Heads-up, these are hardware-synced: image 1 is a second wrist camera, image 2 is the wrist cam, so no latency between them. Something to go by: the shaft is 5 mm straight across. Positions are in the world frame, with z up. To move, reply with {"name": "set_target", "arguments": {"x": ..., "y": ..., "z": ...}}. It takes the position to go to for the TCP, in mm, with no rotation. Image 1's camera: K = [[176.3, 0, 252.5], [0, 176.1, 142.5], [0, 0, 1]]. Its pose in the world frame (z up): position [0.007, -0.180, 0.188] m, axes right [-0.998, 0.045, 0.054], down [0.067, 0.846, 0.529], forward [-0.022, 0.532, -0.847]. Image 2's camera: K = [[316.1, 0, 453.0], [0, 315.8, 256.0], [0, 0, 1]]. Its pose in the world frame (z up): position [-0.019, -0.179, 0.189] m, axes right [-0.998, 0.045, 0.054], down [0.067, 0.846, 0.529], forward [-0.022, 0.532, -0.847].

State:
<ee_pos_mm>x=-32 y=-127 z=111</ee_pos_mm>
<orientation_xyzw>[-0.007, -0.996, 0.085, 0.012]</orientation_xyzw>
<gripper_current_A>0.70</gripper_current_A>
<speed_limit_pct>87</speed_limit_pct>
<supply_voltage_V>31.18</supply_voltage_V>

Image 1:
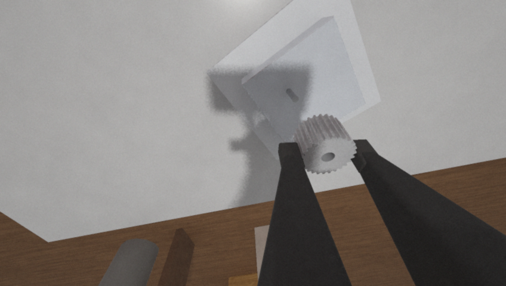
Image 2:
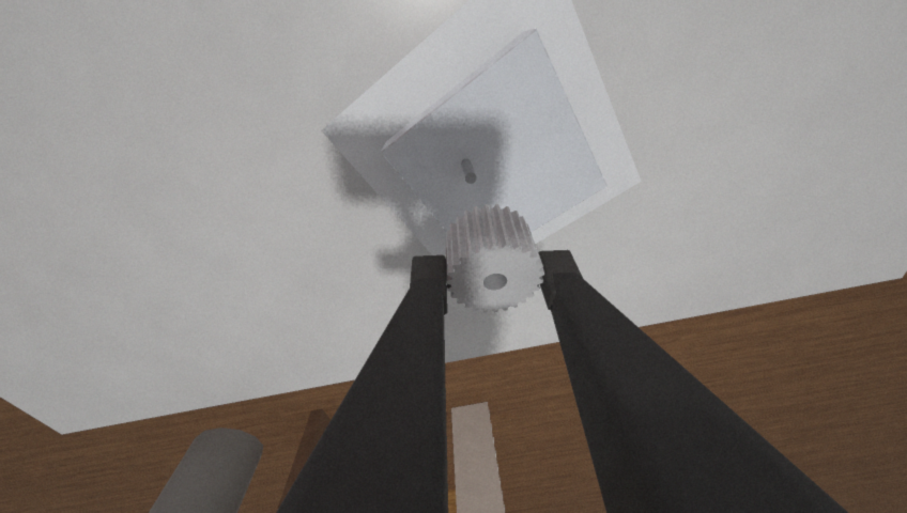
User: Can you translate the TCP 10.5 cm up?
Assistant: {"name": "set_target", "arguments": {"x": -32, "y": -127, "z": 216}}

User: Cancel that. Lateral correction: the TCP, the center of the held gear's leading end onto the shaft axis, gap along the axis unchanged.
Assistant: {"name": "set_target", "arguments": {"x": -31, "y": -132, "z": 111}}
